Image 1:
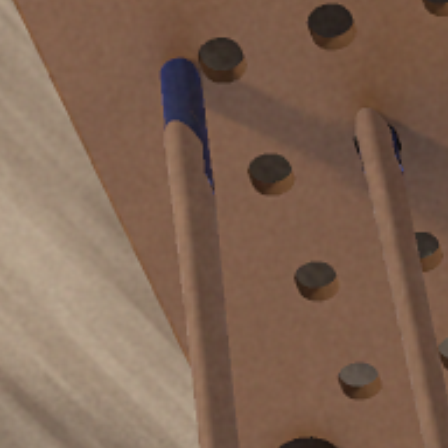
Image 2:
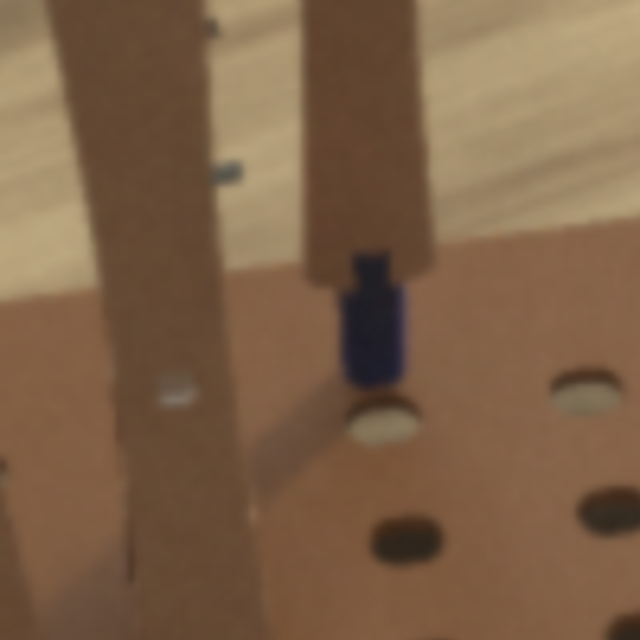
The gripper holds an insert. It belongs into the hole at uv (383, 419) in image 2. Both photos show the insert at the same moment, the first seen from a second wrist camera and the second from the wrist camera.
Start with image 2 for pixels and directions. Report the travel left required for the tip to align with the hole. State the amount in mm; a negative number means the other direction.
-0.4
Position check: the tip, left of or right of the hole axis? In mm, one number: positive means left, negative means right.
0.4
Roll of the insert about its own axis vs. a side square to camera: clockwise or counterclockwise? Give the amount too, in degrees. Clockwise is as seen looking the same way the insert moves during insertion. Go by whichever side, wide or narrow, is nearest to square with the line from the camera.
Unclear from this view: somewhere between 7.0° clockwise and 21.0° counterclockwise. A closer look or another angle would help.
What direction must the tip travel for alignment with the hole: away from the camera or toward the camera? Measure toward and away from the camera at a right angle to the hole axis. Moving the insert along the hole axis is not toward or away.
toward
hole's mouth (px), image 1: (222, 60)
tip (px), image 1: (180, 76)
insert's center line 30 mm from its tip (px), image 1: (212, 382)
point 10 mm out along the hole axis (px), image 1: (234, 151)
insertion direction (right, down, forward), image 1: [0.00, -0.55, 0.83]
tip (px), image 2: (374, 370)
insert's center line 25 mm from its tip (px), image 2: (361, 73)
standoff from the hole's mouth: 0.3 mm
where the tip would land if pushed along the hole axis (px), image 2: (374, 373)
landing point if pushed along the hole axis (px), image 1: (180, 74)
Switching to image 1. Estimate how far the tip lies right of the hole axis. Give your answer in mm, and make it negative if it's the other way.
-3.1
